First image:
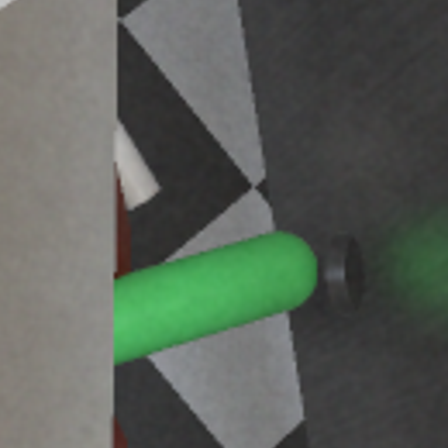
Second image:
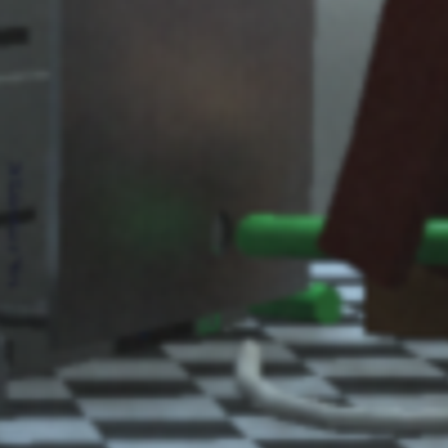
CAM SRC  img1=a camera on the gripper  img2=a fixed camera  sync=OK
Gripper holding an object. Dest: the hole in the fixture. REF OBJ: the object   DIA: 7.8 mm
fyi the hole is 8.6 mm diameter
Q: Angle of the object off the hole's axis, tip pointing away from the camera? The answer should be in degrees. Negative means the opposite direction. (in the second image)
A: -12
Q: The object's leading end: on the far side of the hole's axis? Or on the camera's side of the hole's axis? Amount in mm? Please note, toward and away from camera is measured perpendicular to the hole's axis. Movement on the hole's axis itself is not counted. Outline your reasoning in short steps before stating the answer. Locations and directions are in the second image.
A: The second image: tip at (235, 235), hole at (222, 234)
The first image: tip at (311, 261), hole at (344, 273)
Let g be the gap along the axis, d the offset away from the second image's camera, and s the offset downward in the second image
s ≈ 0.1 mm
In the second image it looks 2.6 mm out along the axis: 0.9 g + 0.43 d = 2.6
In the first image it looks -1.4 mm across the axis (down is positive): 0.99 d + 0.13 s = -1.4
Solving: g = 3.6 mm, d = -1.4 mm
Answer: Camera's side, 1.4 mm
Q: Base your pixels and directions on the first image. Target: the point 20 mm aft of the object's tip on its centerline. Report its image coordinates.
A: (131, 316)
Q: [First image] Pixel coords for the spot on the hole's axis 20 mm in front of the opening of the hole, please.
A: (156, 285)
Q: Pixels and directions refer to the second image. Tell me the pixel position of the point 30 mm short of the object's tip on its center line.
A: (394, 241)
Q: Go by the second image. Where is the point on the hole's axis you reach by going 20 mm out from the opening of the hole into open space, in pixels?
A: (320, 240)
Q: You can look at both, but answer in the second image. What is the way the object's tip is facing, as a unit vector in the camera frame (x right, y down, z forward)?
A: [-0.99, -0.04, 0.14]
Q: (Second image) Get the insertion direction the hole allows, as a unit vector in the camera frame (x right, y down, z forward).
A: [-0.94, -0.07, 0.34]
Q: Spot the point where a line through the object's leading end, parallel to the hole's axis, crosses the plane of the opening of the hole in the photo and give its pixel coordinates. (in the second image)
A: (219, 234)
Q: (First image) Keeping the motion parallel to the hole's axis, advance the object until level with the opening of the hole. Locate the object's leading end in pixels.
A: (342, 260)
